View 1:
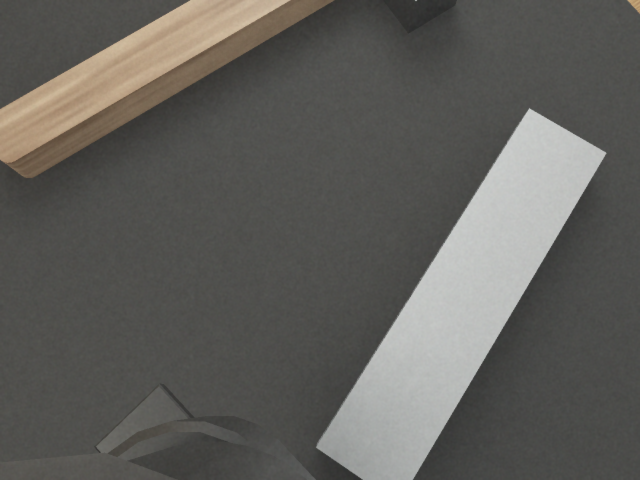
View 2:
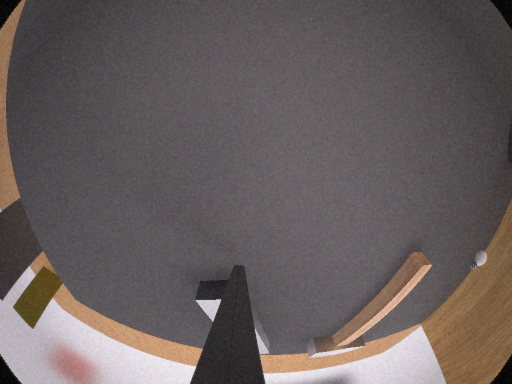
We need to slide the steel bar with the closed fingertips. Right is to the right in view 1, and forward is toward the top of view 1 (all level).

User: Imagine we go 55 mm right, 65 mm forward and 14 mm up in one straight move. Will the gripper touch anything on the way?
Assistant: Yes.
